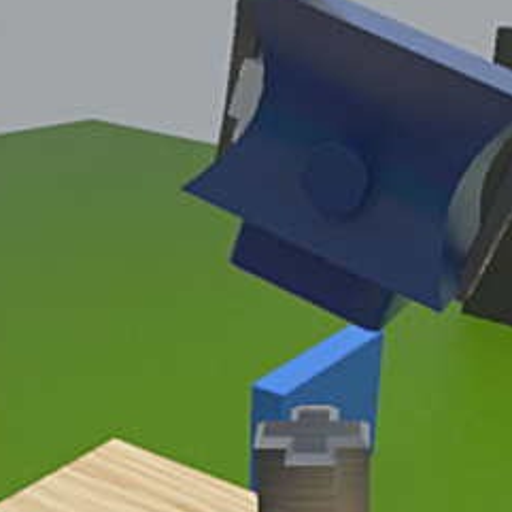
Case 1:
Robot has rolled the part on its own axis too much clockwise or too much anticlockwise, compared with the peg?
clockwise

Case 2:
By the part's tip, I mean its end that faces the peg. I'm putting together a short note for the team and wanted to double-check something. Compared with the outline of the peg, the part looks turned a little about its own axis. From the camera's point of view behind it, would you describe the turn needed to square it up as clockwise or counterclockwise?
Counterclockwise

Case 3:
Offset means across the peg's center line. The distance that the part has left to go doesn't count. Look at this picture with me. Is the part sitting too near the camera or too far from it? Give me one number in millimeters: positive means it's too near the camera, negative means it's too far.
-10.3 mm

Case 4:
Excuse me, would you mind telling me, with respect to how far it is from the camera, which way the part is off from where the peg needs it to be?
Too far from the camera

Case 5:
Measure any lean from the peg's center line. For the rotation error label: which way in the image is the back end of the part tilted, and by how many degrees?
Right, 21°

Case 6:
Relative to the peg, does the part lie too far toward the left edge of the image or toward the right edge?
It lies too far toward the right edge.

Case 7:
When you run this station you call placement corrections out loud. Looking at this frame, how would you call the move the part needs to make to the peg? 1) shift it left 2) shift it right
1

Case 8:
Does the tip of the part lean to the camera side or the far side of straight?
It leans to the far side, by 2°.

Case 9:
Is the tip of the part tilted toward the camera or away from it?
away

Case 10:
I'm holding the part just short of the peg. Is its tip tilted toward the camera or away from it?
Away from the camera.
